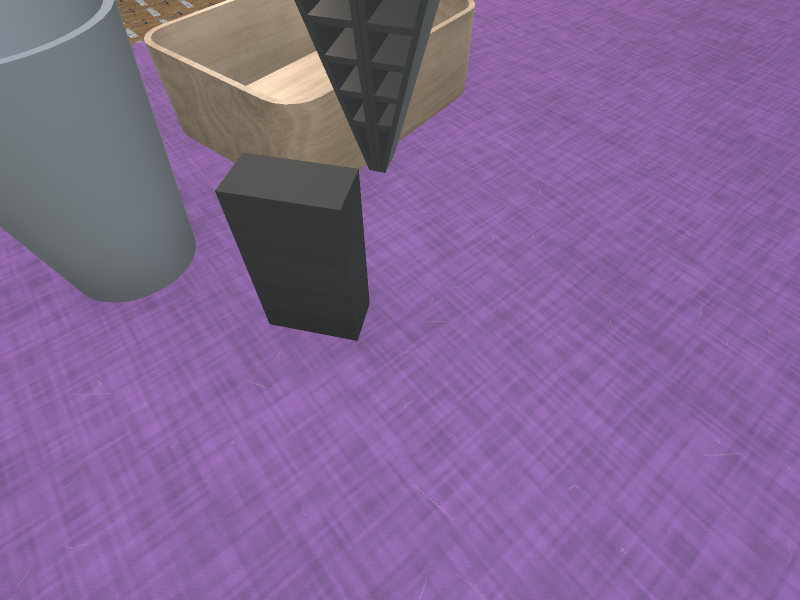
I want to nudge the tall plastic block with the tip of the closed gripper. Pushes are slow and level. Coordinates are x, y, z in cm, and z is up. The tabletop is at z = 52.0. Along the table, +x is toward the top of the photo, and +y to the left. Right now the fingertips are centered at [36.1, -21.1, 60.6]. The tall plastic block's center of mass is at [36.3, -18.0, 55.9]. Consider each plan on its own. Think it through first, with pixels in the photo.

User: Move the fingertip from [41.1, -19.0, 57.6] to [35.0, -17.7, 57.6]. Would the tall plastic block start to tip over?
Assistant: Center of mass: [307, 258]
Path: [338, 152] to [286, 253]
The push is 5.6 cm up, and the edge of the base is 1.1 cm past the center of mass.
Tipping takes table friction over about 0.2, and most tables have more.
Answer: Yes.

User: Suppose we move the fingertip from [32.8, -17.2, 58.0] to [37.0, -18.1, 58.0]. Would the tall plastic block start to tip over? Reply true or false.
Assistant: Center of mass: [307, 258]
Path: [257, 293] to [304, 204]
The push is 6.0 cm up, and the edge of the base is 1.1 cm past the center of mass.
Tipping takes table friction over about 0.2, and most tables have more.
Answer: true
